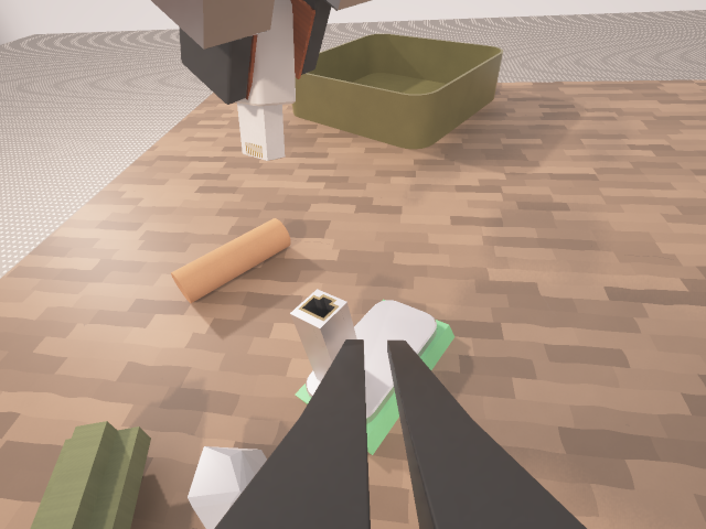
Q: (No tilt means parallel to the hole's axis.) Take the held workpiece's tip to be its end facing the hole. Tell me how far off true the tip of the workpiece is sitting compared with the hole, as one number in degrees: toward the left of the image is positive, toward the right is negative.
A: 14.4°
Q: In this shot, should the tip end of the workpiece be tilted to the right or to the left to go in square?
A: It should be tilted to the right.
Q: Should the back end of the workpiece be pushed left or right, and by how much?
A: Left, 14.4°
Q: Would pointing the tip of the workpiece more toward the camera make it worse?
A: Yes
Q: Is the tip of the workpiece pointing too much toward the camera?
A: Yes
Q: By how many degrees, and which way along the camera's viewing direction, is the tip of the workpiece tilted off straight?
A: 3.8° toward the camera
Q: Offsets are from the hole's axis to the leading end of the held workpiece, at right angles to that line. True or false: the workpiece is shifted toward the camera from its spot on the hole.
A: False
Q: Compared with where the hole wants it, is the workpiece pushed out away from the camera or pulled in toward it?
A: Pushed out
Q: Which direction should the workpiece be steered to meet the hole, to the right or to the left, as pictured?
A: It should be steered to the right.
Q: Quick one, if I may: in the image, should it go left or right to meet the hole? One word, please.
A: right
